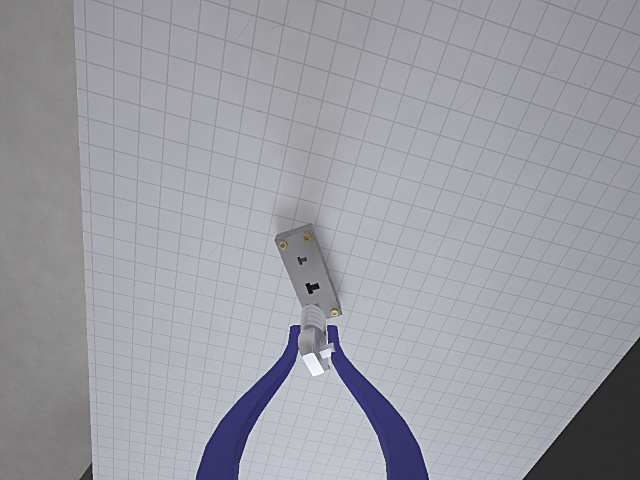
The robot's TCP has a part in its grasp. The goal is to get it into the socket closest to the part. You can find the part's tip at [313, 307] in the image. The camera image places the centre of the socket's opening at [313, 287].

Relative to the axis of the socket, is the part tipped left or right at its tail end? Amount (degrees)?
0 degrees
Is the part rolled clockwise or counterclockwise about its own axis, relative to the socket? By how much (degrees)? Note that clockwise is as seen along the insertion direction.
counterclockwise, 5 degrees
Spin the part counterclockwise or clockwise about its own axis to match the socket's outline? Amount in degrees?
clockwise, 5 degrees
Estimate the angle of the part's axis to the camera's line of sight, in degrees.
33 degrees
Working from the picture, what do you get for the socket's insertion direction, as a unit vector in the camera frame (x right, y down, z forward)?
[0.00, -0.34, 0.94]
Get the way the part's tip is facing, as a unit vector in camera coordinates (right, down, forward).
[0.00, -0.34, 0.94]
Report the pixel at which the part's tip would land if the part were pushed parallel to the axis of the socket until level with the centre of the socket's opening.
[314, 290]
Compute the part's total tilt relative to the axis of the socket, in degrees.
0 degrees
